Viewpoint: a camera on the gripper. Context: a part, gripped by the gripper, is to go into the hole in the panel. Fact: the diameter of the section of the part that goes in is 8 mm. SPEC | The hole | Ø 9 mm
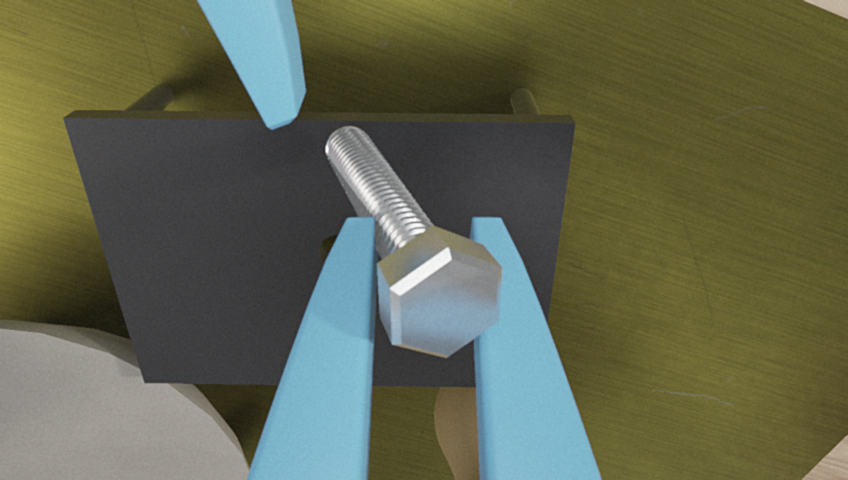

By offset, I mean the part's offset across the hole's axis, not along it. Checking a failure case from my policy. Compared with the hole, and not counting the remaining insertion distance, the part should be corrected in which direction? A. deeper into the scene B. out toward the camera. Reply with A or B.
A

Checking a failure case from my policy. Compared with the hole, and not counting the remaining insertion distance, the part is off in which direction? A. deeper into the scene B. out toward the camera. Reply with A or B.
B

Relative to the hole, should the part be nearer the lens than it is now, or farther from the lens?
Farther

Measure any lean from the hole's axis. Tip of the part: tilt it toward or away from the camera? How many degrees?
Toward, 7°

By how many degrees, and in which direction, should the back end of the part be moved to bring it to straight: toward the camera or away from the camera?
7°, away from the camera

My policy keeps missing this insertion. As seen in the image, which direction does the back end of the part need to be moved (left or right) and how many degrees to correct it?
Left, 18 degrees
